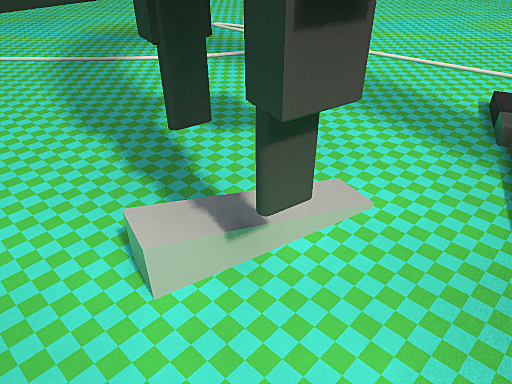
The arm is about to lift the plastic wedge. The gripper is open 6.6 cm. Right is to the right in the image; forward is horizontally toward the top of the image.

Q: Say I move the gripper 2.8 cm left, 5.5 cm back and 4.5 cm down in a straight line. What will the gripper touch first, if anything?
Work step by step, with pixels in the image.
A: Path of the gripper's tip: (229, 157) to (143, 353)
Height above the table: 4.4 cm to -0.1 cm
After 4.6 cm, a finger hits the plastic wedge at (130, 226).
Answer: The plastic wedge
